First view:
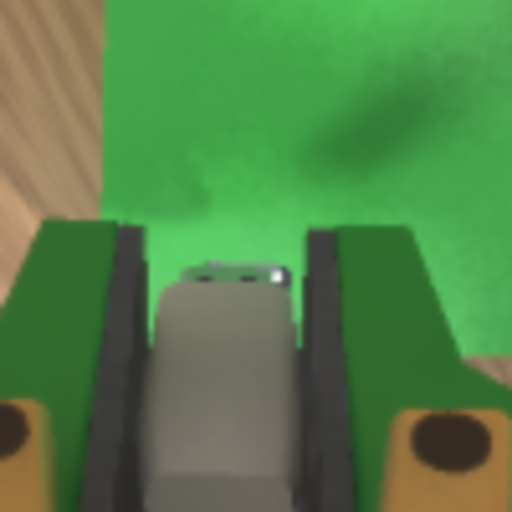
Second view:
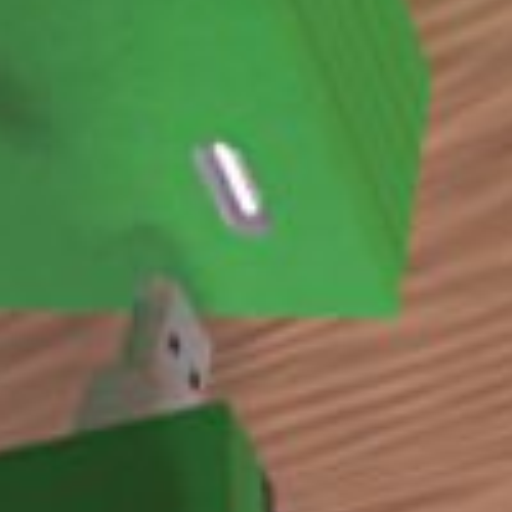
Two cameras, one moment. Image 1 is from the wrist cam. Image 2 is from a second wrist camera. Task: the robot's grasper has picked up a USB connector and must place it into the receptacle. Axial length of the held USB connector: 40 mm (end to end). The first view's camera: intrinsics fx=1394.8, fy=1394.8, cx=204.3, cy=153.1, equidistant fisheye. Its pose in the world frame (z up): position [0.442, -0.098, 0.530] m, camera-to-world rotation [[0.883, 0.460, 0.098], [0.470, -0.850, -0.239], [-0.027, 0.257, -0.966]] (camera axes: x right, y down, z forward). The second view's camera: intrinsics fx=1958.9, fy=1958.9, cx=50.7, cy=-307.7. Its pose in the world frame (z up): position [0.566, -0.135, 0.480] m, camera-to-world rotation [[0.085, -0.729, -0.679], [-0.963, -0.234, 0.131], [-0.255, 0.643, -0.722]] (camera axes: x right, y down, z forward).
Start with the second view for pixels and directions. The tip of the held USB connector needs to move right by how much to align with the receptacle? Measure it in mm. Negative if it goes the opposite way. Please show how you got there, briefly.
Tip at (176, 312), receptacle at (233, 190)
Gap along the axis ≈ 7.5 mm
Pushed straight in, it lands at (201, 207)
Its miss has a component of 27.1 px left
Scale that way ≈ 16.32 px/mm
Offset = 27.1 / 16.32 = 1.7 mm
So: +1.7

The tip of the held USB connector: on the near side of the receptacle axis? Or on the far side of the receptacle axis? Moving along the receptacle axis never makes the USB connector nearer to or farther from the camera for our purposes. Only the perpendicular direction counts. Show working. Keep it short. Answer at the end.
The second view: tip at (176, 312), receptacle at (233, 190)
The first view: tip at (226, 279), receptacle at (244, 279)
Let g be the gap along the axis, d the offset away from the second view's camera, and s the offset to the right in the second view
s ≈ -1.7 mm
In the second view it looks 7.7 mm out along the axis: 0.83 g + 0.56 d = 7.7
In the first view it looks -1.6 mm across the axis (right is positive): -0.88 d - 0.47 s = -1.6
Solving: g = 7.4 mm, d = 2.7 mm
So: Far side
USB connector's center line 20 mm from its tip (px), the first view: (223, 372)
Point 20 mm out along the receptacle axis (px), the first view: (244, 366)
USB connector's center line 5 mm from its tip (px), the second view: (158, 387)
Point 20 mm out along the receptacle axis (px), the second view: (164, 496)
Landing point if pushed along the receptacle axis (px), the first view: (227, 251)
